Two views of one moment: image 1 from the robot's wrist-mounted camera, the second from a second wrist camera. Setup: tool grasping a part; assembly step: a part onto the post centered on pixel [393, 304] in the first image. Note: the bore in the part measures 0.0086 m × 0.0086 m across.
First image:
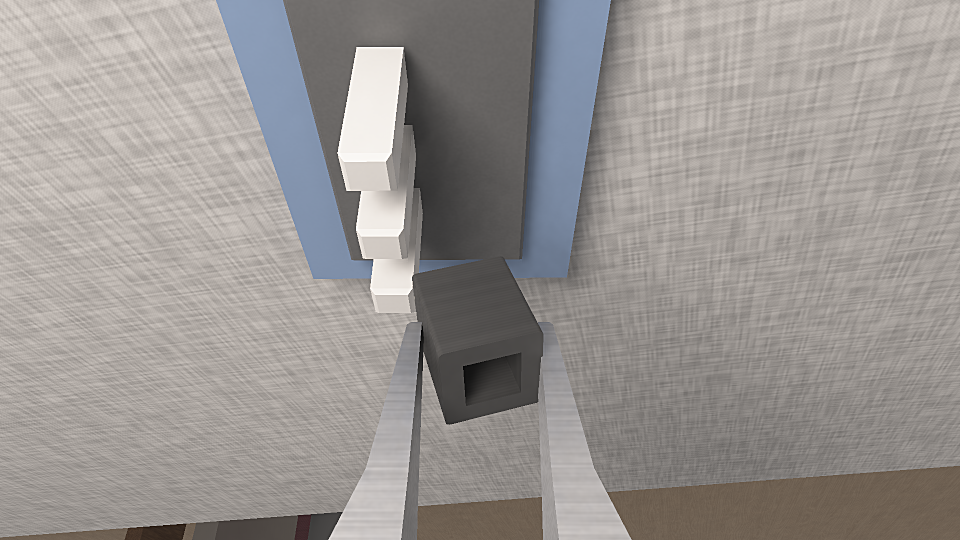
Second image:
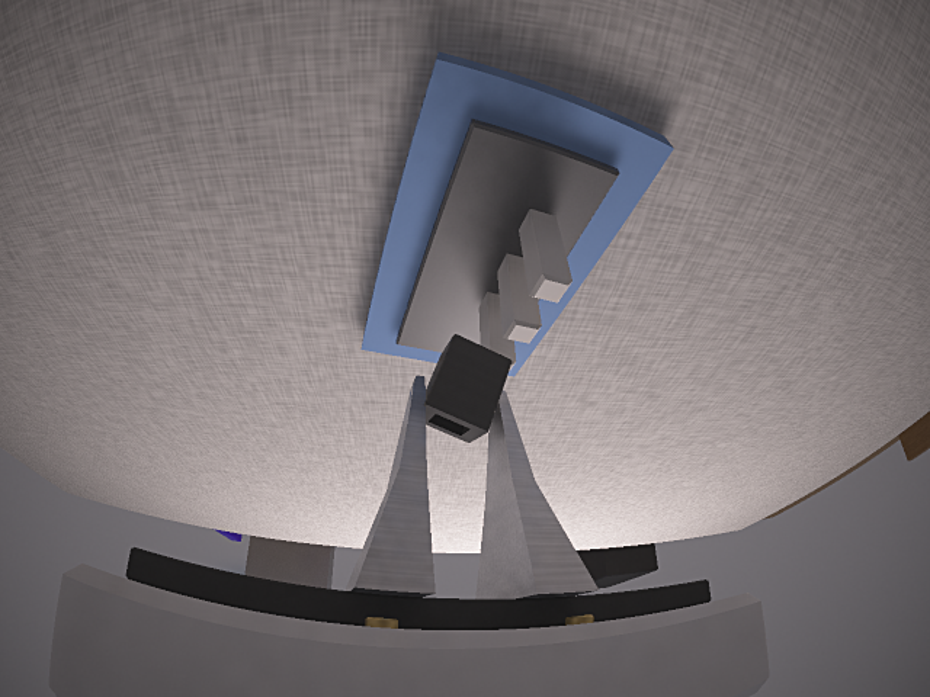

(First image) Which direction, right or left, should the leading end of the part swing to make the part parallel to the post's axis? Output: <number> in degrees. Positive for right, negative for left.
15

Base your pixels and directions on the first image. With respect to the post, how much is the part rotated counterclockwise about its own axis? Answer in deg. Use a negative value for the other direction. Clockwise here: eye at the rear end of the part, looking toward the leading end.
-1

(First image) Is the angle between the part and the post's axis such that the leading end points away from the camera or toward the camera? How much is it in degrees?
away, 16°

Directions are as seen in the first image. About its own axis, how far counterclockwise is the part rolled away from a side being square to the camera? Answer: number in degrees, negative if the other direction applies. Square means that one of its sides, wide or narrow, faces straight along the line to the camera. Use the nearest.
-13

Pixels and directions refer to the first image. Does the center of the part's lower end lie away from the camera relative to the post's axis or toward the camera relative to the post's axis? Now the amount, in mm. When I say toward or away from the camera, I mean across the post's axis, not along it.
toward, 18.8 mm
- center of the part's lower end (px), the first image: (460, 299)
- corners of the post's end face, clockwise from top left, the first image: (375, 295), (407, 295), (410, 313), (379, 313)
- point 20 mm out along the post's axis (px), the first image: (384, 397)
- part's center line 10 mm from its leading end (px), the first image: (477, 340)
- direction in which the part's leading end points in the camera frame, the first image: [-0.28, -0.60, 0.75]
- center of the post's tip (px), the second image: (551, 291)
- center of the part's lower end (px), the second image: (474, 357)
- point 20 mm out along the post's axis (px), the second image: (563, 358)
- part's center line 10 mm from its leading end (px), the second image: (461, 393)
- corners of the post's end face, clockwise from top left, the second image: (545, 279), (568, 285), (556, 302), (534, 296)
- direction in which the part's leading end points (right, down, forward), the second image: [0.34, -0.83, 0.44]
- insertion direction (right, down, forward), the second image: [0.00, -0.80, 0.60]
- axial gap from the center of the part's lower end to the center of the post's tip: 10.8 mm
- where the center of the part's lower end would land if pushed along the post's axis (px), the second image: (474, 323)
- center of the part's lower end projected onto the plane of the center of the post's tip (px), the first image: (461, 248)

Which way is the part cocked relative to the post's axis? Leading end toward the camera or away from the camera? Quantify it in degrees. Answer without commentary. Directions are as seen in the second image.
toward, 6°

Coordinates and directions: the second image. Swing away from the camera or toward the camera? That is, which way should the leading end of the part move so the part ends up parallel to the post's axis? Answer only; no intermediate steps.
away
